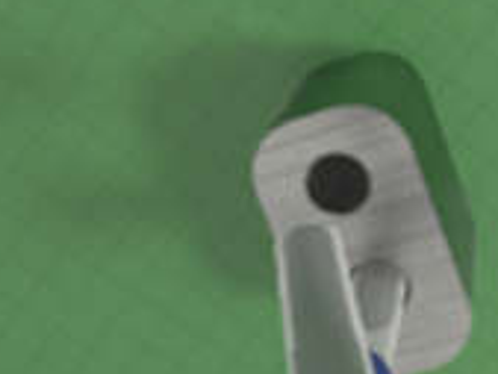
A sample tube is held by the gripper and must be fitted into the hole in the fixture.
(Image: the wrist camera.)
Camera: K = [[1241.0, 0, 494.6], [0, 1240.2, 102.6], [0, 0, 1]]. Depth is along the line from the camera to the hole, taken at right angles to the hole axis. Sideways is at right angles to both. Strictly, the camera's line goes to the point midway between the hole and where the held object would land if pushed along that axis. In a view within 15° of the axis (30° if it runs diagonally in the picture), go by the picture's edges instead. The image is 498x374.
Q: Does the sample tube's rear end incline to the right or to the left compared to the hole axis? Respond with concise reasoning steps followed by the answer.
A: Leading end at (308, 244)
30 mm back along its center line: (322, 328)
If it were straight, that would be at (274, 327)
The difference has a component of 45.1 px to the right
At about 7.08 px/mm, that's 45.1 / 7.08 = 6.4 mm
Its rear end leans asin(6.4 / 30) = 12° that way, so its leading end points to the left
Final answer: right
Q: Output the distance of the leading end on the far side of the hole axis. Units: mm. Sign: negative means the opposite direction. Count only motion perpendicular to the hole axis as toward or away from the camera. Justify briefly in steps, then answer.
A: Leading end at (308, 244), hole at (337, 184)
Gap along the axis ≈ 36.6 mm
Pushed straight in, it lands at (338, 169)
Its miss has a component of 13.5 px nearer to the camera
Scale that way ≈ 4.84 px/mm
Offset = 13.5 / 4.84 = 2.8 mm
Final answer: -2.8
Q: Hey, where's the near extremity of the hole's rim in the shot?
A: (349, 154)
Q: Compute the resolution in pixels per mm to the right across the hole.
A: 5.2
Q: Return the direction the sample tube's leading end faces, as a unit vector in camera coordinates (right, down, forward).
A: [-0.21, -0.29, 0.93]
